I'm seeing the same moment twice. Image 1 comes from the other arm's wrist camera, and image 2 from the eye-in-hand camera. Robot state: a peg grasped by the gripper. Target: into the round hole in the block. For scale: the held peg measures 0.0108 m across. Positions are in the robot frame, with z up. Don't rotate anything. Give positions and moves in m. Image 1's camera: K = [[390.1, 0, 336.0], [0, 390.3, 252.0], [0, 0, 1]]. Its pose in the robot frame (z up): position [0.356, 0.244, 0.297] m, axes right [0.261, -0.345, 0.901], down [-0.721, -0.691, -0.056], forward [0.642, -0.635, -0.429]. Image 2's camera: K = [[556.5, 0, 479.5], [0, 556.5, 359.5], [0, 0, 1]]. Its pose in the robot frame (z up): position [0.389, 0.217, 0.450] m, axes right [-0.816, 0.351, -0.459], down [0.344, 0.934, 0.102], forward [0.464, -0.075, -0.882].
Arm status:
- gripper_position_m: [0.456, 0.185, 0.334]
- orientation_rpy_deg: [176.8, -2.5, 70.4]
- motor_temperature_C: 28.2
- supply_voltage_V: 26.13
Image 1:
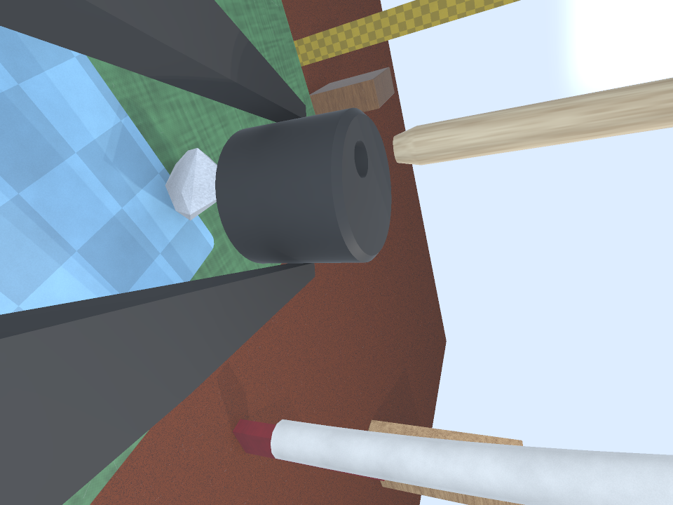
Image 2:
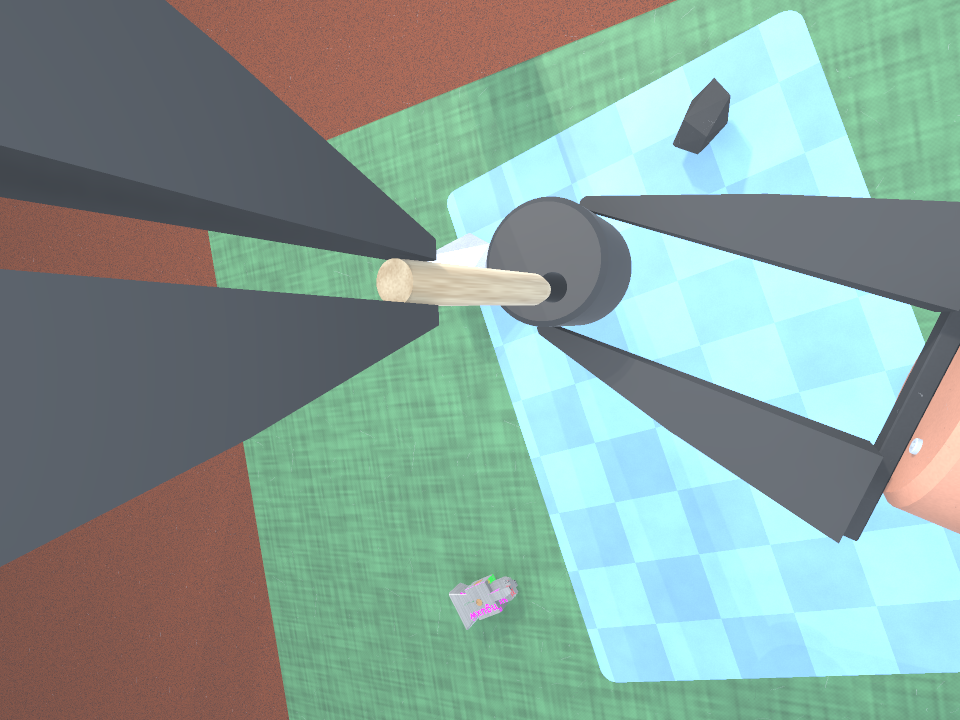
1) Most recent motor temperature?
28.2 C
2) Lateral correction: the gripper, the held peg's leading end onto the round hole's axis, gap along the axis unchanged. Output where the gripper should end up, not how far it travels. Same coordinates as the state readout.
[0.455, 0.184, 0.334]
